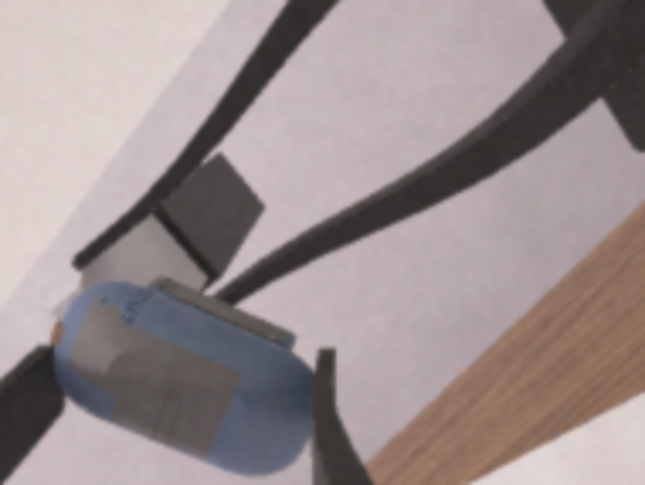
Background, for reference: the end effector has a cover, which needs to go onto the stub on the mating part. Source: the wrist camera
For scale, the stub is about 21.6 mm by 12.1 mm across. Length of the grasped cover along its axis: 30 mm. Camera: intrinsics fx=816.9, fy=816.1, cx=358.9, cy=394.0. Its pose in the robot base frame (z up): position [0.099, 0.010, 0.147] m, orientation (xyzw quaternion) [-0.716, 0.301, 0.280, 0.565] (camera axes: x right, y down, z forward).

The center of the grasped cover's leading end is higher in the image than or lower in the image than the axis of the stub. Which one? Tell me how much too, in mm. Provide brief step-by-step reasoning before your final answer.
Leading end at (211, 348), stub at (96, 332)
Gap along the axis ≈ 1.0 mm
Pushed straight on, it lands at (212, 346)
Its miss has a component of 14.1 px toward the bottom of the picture
Scale that way ≈ 4.74 px/mm
Offset = 14.1 / 4.74 = 3.0 mm
Answer: lower, 3.0 mm
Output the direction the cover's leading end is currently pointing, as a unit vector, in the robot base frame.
[0.24, 0.97, 0.01]
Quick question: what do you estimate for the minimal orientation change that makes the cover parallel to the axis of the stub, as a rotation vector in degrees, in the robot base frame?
[3, -1, -1]
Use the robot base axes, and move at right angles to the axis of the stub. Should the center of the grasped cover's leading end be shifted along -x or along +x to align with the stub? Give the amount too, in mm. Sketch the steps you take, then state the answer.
Move right ≈ -23.0 mm, along [0.66, -0.13, -0.74]
Move toward the bottom of the picture ≈ -3.0 mm, along [-0.71, 0.22, -0.67]
x: -23.0 × 0.66 + -3.0 × -0.71 = -13.0 mm
Answer: -x, 13.0 mm
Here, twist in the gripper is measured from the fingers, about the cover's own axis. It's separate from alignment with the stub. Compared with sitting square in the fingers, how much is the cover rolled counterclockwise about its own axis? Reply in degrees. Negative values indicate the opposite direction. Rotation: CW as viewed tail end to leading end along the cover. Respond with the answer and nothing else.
-24
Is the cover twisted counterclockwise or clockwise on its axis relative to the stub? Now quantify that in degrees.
counterclockwise, 28°
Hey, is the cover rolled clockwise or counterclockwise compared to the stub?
counterclockwise
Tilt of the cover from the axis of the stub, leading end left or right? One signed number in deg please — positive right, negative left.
+1
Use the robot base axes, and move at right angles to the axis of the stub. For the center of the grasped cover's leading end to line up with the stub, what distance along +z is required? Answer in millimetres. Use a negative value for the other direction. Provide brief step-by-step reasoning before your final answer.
Move right ≈ -23.0 mm, along [0.66, -0.13, -0.74]
Move toward the bottom of the picture ≈ -3.0 mm, along [-0.71, 0.22, -0.67]
z: -23.0 × -0.74 + -3.0 × -0.67 = 19.0 mm
Answer: +19.0
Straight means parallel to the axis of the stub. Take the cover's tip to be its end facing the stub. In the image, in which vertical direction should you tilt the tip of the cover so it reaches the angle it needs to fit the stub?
Up
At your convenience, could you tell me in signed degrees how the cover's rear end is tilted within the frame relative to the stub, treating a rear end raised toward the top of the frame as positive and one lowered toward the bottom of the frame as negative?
+3°
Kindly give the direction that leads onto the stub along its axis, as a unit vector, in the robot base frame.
[0.25, 0.97, 0.06]
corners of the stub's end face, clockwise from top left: (50, 310), (79, 286), (141, 353), (113, 375)
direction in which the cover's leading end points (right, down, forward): [0.04, -0.36, 0.93]
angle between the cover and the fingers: 3°
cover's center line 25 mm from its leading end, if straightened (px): (185, 399)
